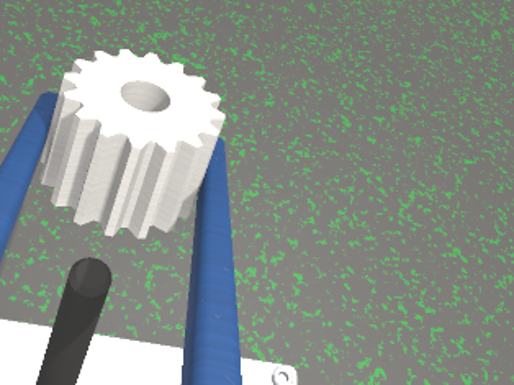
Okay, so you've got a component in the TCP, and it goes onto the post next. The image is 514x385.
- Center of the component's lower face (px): [119, 178]
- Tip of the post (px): [91, 273]
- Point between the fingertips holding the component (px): [132, 122]
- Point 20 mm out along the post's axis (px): [110, 214]
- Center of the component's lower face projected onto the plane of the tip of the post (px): [94, 255]
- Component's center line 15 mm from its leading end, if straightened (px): [135, 128]
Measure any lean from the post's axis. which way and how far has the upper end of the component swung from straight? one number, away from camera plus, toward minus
+10°
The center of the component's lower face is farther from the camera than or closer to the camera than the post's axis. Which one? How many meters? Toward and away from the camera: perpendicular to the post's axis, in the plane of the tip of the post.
0.0045 m farther
